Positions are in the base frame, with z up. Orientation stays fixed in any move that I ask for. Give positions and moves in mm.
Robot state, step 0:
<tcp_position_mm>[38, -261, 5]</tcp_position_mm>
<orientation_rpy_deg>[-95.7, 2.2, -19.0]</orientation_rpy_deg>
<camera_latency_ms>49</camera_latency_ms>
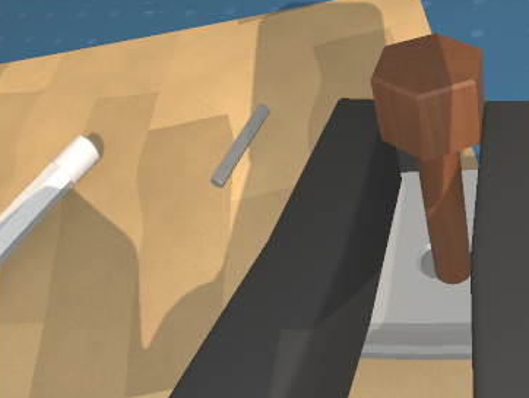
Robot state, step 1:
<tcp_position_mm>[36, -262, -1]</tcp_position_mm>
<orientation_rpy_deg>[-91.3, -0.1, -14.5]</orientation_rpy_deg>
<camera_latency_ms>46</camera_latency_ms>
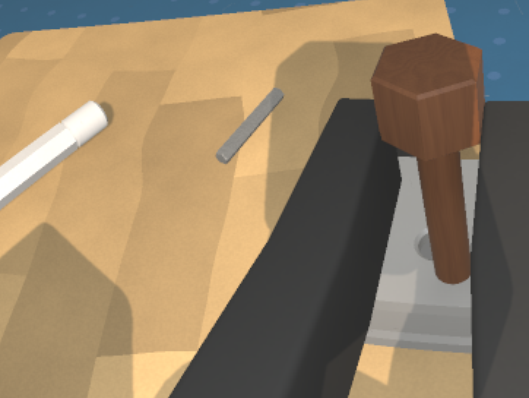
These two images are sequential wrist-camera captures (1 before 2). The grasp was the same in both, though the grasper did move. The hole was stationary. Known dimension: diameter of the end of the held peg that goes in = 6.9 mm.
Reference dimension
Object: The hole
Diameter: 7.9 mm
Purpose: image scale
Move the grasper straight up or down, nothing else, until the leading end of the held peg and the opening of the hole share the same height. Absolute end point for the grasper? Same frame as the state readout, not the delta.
[36, -262, -4]

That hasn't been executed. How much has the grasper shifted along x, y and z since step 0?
[-2, -1, -6]

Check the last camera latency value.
46 ms
